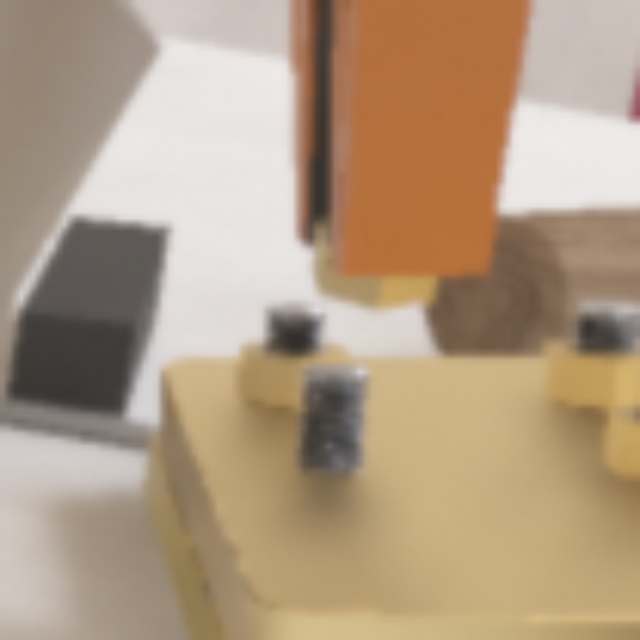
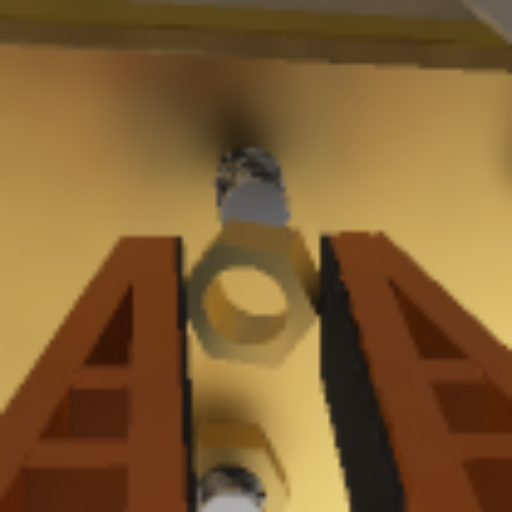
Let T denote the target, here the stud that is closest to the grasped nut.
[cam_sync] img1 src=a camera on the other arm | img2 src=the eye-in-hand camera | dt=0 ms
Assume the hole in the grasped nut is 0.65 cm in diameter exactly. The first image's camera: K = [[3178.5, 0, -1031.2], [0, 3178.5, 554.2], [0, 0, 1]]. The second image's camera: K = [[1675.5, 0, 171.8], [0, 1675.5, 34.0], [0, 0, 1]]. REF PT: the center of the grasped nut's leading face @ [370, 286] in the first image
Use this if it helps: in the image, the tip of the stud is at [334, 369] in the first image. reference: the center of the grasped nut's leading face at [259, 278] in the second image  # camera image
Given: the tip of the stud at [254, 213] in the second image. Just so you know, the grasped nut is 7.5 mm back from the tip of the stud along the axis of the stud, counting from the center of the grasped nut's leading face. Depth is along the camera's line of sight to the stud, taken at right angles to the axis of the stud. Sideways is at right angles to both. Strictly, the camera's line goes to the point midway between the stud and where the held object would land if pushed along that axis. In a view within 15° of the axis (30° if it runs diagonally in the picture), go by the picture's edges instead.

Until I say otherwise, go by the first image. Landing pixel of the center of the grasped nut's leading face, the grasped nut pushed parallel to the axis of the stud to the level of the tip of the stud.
[365, 368]
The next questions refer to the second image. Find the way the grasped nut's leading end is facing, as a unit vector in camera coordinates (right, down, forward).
[0.26, -0.29, 0.92]
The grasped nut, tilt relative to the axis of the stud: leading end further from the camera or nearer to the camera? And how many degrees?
1° nearer
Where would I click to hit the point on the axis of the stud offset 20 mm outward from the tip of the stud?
[271, 310]
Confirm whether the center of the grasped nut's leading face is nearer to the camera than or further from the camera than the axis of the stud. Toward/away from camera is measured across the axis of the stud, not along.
further
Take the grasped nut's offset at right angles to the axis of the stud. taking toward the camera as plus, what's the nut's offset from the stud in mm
-2.6 mm
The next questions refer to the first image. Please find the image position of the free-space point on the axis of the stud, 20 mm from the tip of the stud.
[346, 148]
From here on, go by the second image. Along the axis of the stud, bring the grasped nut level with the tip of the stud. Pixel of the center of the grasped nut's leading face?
[254, 243]
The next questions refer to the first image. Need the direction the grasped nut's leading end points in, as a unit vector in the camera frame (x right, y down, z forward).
[0.05, 0.86, 0.51]
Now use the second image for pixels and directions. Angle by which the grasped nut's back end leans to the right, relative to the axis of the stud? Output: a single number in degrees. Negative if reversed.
-16
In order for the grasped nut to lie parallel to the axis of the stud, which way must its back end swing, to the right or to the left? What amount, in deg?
16° right
